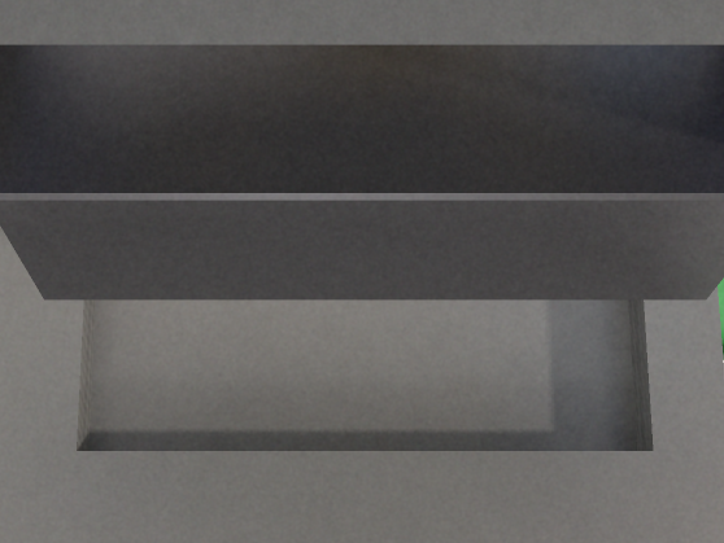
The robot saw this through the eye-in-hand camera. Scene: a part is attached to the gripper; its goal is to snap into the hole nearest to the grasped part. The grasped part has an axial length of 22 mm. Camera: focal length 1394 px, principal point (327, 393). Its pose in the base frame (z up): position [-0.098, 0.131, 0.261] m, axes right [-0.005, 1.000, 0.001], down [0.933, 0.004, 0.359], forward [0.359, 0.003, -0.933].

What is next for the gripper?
It's lined up and straight, so push it straight in.
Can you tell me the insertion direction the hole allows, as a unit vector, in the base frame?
[0.59, 0.00, -0.80]
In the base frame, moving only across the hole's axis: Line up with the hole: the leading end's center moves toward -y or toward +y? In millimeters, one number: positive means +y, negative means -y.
0.1
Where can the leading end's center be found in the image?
(373, 160)
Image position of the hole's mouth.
(363, 306)
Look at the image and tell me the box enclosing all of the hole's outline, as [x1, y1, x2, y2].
[76, 169, 653, 451]
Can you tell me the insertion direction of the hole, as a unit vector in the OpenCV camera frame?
[0.00, 0.27, 0.96]
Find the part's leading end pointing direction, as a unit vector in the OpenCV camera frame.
[0.00, 0.27, 0.96]
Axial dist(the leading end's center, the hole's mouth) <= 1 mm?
no
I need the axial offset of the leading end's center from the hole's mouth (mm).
37.7 mm
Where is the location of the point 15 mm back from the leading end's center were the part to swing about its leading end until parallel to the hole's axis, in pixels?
(380, 76)
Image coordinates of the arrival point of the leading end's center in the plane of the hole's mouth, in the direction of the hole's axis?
(362, 303)
